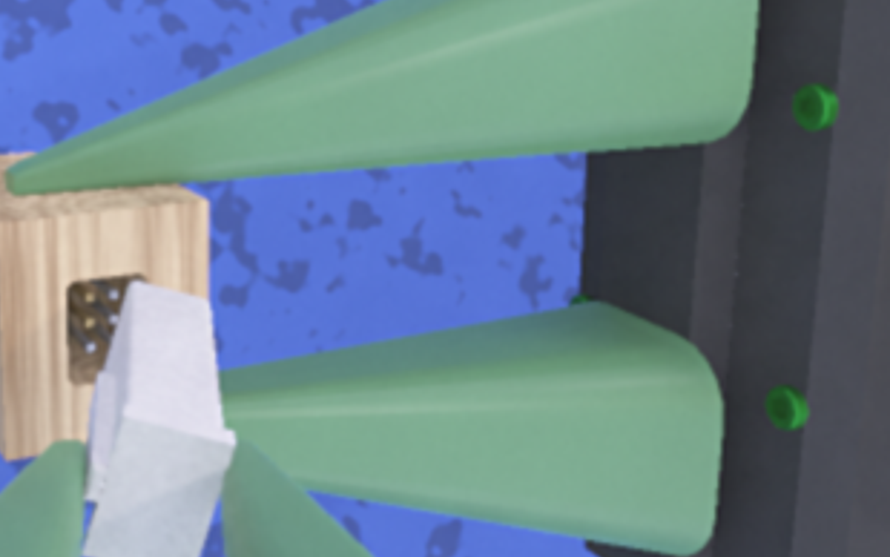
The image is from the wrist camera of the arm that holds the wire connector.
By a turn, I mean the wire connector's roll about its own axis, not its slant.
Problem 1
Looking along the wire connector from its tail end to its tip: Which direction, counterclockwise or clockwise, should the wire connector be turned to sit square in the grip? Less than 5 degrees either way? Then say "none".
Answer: Counterclockwise

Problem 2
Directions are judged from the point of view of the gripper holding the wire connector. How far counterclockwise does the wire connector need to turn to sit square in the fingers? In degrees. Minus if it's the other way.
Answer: +16

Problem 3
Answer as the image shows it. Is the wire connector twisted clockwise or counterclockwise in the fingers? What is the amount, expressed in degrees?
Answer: Clockwise, 16 degrees
